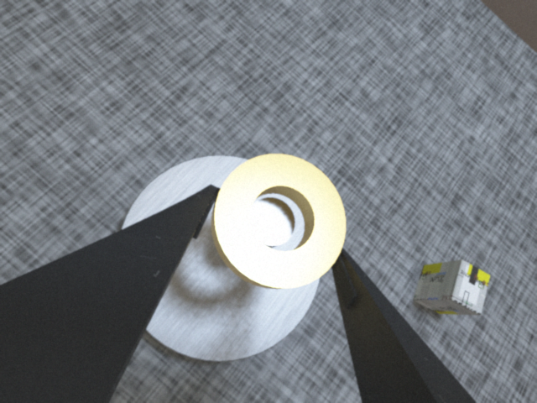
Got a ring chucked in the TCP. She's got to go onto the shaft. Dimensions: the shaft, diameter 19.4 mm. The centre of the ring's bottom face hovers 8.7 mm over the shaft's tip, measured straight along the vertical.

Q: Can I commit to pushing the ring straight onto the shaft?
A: Not yet. Shift the ring 0.3 cm up in the image. Then guide it straight on.
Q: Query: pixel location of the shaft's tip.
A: (271, 220)
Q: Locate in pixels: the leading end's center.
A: (274, 223)
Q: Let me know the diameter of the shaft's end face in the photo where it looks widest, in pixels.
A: 49 px
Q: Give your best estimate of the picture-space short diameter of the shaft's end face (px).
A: 46 px
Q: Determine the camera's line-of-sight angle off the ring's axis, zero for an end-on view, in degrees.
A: 19.6 degrees
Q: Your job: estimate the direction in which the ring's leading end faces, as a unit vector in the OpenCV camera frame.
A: [-0.26, 0.25, 0.93]
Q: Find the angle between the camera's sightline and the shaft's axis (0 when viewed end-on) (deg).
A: 19.5 degrees
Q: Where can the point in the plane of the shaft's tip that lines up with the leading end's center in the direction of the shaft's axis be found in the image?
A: (268, 228)
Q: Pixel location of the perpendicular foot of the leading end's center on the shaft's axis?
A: (278, 216)
